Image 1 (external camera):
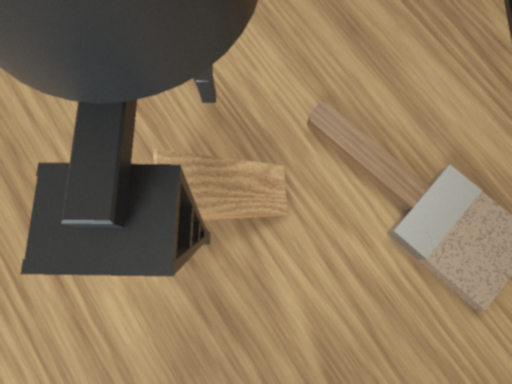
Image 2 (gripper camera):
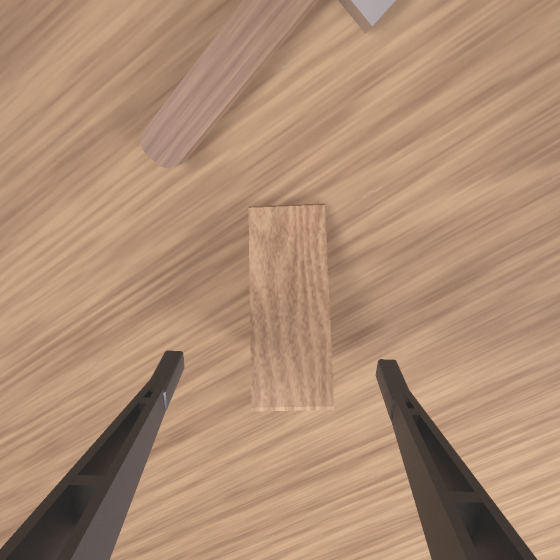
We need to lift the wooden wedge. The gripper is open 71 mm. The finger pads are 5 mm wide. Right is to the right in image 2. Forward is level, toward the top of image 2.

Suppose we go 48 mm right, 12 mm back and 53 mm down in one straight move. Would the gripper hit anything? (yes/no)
yes
